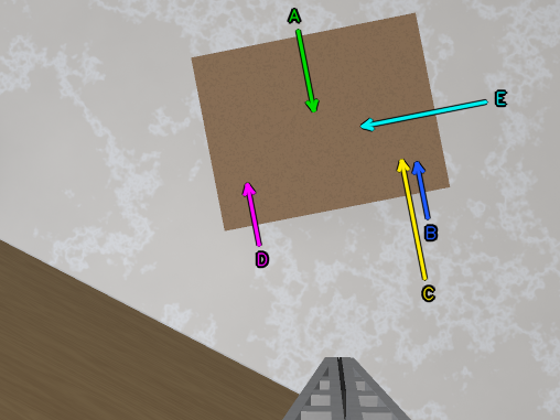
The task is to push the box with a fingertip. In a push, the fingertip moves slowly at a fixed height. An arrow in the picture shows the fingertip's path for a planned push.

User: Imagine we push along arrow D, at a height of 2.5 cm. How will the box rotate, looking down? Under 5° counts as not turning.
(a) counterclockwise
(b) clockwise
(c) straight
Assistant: b
